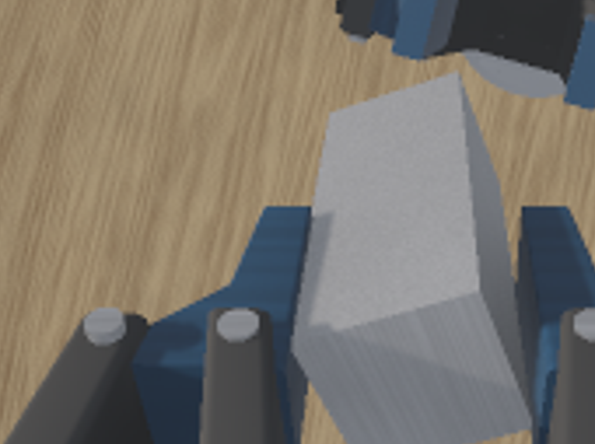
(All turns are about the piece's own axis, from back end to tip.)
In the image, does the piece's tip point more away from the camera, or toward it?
Away
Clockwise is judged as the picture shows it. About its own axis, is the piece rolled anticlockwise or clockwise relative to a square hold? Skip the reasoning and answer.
Anticlockwise
